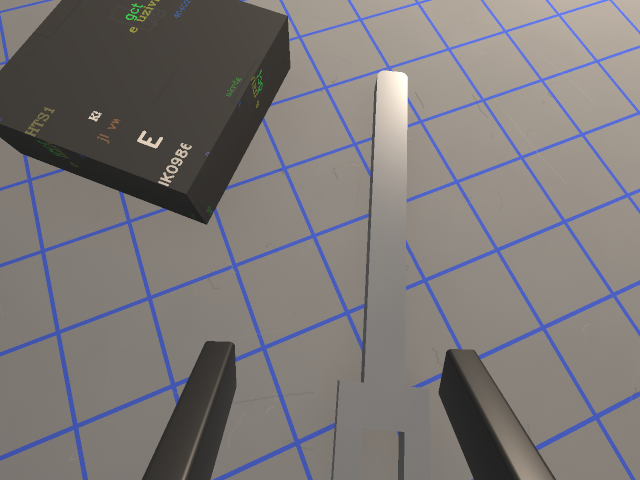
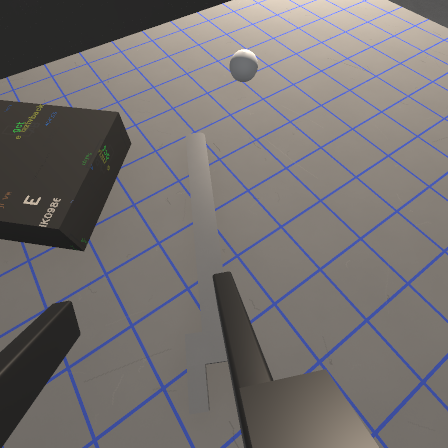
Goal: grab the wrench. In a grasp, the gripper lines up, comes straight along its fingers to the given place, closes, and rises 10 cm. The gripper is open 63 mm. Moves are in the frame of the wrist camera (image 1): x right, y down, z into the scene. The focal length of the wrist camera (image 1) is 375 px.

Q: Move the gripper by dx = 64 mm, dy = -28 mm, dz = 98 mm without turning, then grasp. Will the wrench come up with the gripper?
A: No

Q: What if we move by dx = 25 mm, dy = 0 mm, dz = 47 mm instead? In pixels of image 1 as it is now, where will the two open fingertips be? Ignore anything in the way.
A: (318, 328) and (464, 333)

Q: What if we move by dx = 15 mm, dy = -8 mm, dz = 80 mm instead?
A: (299, 298) and (420, 302)

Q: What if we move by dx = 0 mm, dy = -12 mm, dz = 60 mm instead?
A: (265, 296) and (399, 300)

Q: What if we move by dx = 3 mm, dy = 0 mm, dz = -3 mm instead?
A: (244, 368) and (455, 375)
